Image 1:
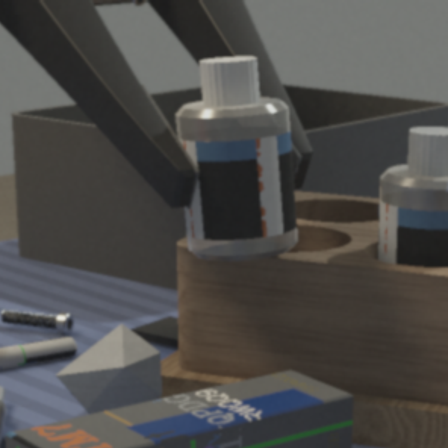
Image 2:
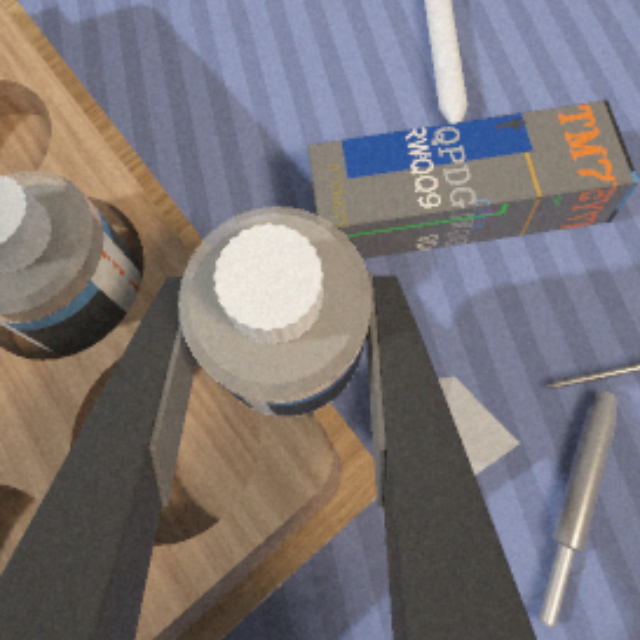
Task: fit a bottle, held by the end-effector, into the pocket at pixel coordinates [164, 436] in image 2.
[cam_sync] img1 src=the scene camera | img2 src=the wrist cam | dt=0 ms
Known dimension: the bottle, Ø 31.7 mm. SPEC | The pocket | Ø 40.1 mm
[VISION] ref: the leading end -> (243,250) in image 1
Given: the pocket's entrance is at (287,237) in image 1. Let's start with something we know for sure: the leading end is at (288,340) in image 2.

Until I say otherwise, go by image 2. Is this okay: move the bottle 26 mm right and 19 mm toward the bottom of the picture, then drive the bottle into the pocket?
Not yet. That move goes the wrong way. Swing the bottle's rear end 3.3 degrees left and 3.8 degrees toward the top of the picture, pivoting on its leading end. Shift the bottle 26 mm left and 19 mm toward the bottom of the picture. Then push it straight in.
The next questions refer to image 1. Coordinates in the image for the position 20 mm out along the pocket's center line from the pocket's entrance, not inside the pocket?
(288,172)
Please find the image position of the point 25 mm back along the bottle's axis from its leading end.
(236,164)
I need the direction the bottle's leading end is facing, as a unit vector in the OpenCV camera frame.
[0.06, 0.94, 0.32]
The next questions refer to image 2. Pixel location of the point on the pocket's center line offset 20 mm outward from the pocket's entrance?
(136,422)
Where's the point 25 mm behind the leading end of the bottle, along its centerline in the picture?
(281,316)
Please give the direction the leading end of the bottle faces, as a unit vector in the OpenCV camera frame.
[0.02, 0.41, 0.91]
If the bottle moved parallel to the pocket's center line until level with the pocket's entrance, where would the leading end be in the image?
(289,342)
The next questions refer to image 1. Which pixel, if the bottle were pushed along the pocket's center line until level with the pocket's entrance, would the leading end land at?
(243,258)
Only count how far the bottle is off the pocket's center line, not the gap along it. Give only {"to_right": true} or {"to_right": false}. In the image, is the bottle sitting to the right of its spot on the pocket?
{"to_right": false}
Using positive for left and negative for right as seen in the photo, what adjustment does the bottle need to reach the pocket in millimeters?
-13 mm
